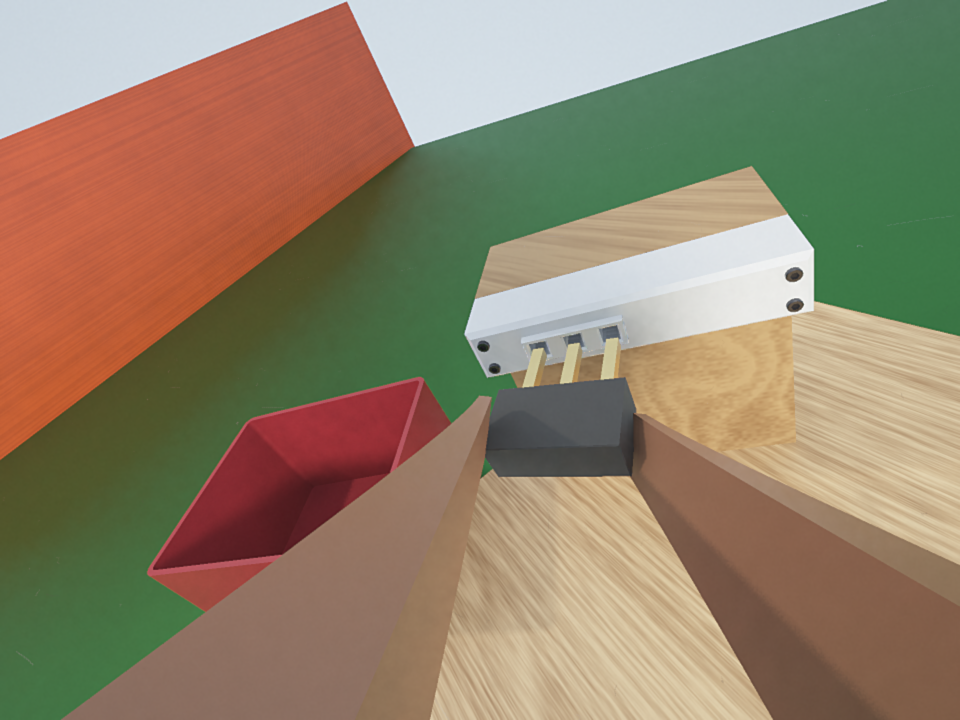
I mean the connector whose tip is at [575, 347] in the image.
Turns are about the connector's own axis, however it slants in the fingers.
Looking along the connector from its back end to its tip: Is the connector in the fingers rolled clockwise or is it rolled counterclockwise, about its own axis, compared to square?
counterclockwise

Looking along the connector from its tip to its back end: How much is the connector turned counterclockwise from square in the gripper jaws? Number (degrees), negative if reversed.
-26.7

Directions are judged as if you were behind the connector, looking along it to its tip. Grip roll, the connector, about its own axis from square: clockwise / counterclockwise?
counterclockwise

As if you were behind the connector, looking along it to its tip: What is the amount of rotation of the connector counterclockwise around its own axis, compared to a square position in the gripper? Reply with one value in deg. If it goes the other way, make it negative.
26.7
